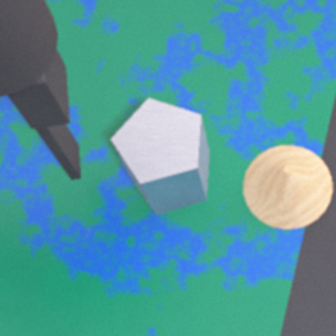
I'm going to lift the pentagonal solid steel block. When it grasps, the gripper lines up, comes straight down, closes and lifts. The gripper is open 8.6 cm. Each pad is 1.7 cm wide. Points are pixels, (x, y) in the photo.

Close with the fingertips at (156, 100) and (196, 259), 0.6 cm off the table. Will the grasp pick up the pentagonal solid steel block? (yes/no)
yes
